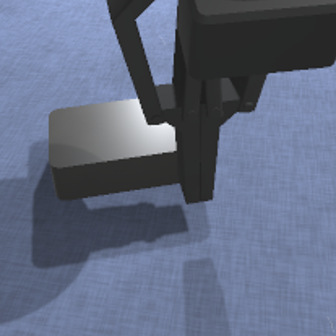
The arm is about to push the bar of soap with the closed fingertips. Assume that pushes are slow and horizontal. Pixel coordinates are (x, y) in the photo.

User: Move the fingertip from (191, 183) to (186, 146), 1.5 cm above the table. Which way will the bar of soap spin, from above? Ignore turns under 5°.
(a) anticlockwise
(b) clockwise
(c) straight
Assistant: a
